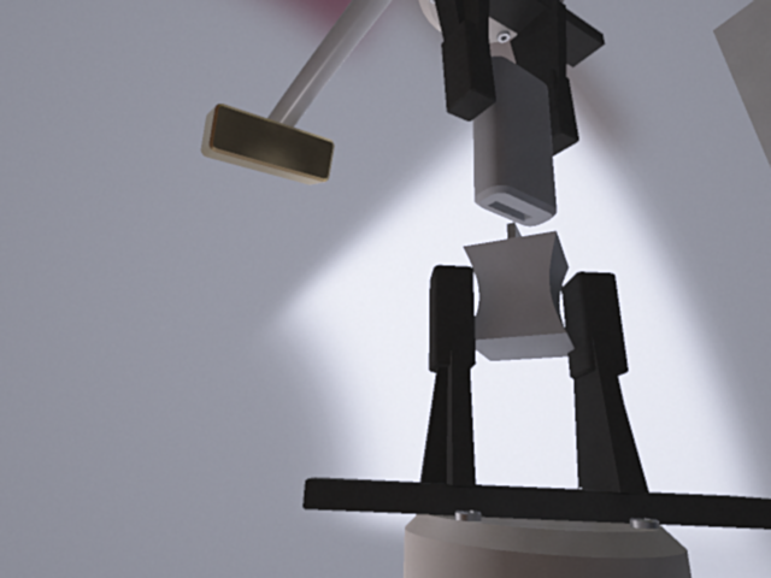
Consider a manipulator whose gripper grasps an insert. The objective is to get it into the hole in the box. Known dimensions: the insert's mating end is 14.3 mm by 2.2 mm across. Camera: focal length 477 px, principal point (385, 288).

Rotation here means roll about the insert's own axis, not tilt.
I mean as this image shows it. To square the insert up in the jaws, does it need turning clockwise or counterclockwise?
clockwise
